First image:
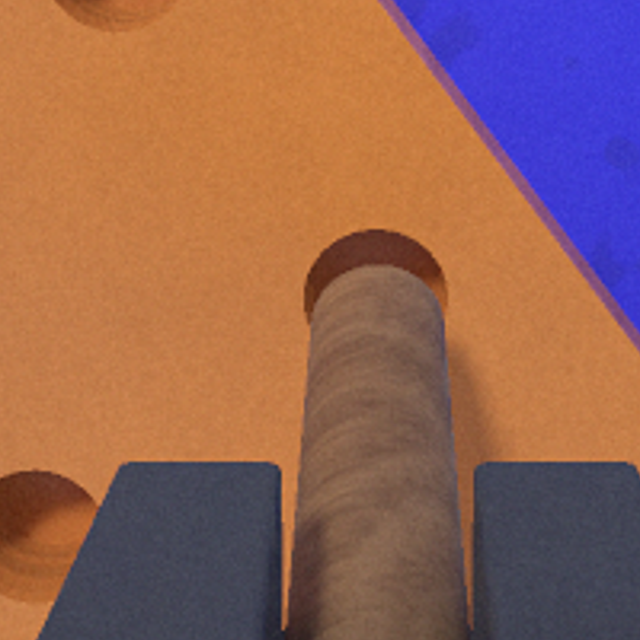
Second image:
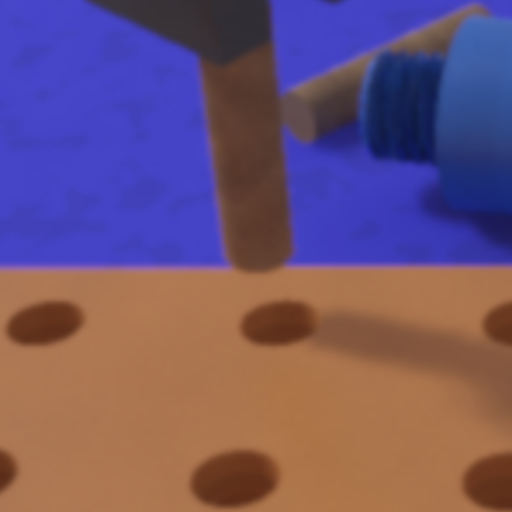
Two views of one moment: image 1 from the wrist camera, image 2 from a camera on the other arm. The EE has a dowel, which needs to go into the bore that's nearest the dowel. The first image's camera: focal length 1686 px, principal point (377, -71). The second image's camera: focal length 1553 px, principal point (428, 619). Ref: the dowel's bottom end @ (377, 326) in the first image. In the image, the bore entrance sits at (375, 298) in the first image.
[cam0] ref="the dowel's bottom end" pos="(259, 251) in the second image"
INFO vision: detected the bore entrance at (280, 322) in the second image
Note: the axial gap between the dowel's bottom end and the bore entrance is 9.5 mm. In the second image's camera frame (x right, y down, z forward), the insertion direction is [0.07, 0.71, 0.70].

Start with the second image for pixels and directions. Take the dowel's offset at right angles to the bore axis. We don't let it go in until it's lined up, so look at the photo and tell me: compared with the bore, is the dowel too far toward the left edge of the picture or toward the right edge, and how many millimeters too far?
Toward the left edge, 1.1 mm
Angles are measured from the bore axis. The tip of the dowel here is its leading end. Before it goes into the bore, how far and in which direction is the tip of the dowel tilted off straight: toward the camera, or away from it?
5° away from the camera
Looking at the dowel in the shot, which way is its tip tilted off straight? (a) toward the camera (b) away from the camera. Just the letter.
b
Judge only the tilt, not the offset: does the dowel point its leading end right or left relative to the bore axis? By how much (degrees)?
2 degrees left
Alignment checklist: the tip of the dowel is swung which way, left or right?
left
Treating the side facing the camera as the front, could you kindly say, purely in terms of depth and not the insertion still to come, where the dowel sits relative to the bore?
Behind it
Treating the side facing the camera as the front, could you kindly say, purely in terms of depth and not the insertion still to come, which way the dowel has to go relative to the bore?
Toward the front
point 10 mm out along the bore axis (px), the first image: (379, 354)
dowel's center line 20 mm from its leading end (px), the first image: (377, 499)
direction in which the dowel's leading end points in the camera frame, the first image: [0.00, -0.23, 0.97]
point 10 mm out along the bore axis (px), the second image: (269, 251)
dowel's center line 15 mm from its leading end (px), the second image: (246, 140)
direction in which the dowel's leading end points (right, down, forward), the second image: [0.01, 0.66, 0.75]
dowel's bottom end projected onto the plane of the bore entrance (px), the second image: (270, 318)
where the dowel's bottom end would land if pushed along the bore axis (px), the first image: (374, 275)
